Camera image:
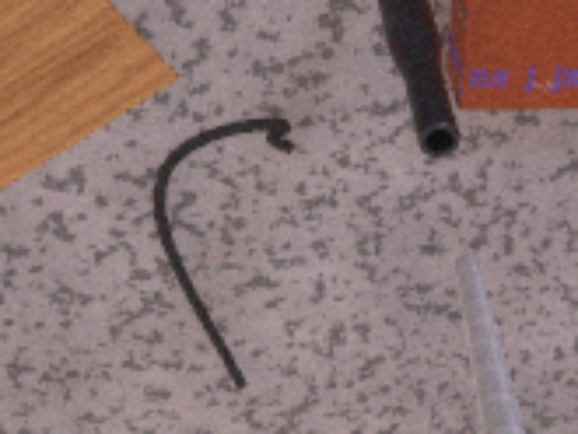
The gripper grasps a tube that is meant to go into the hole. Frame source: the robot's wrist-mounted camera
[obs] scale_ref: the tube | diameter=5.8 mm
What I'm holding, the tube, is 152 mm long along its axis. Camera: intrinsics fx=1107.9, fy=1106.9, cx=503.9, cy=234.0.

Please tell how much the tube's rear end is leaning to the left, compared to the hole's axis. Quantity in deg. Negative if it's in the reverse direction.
0.4
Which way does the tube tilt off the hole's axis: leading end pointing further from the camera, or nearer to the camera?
Further
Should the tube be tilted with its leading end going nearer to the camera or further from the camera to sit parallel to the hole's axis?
Nearer
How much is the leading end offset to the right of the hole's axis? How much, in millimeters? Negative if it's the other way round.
-1.2
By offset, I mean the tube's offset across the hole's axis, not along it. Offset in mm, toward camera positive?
-2.2 mm
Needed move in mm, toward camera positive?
2.2 mm
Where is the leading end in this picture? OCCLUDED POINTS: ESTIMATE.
[466, 266]
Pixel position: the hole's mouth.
[439, 140]
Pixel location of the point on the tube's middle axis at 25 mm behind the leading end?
[473, 298]
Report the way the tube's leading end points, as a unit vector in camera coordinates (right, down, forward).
[-0.09, -0.22, 0.97]
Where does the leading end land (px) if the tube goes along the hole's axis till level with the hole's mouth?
[436, 149]
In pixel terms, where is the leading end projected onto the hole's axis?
[470, 257]
